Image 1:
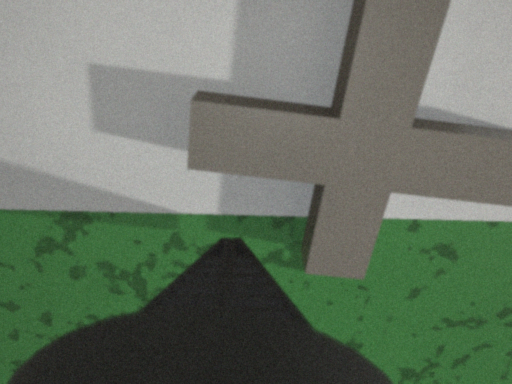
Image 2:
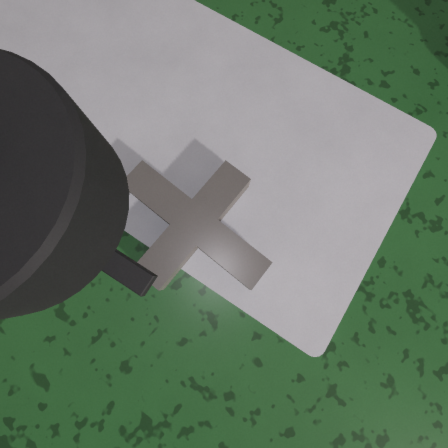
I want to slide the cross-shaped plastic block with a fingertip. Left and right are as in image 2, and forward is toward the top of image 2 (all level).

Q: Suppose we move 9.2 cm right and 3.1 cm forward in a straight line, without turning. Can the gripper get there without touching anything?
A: No
